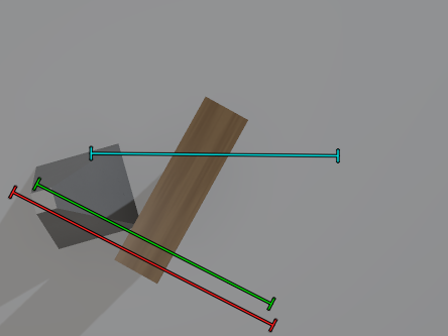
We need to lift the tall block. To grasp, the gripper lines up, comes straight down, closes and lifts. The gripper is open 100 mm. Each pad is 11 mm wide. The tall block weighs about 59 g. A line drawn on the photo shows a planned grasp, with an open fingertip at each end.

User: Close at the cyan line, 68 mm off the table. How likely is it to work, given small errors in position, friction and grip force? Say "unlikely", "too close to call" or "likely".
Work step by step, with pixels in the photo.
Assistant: Open fingertips: [91, 153] and [337, 155]
Way in: clear.
The fingers overlap it by 31 mm from their tips.
Width at the pads: 23 mm
Once gripped, the pads press on it head-on.
Weight: about 59 g
Center of mass: [187, 188], 16 mm horizontally from the middle of where it's gripped
The pads can hold that.
Answer: likely
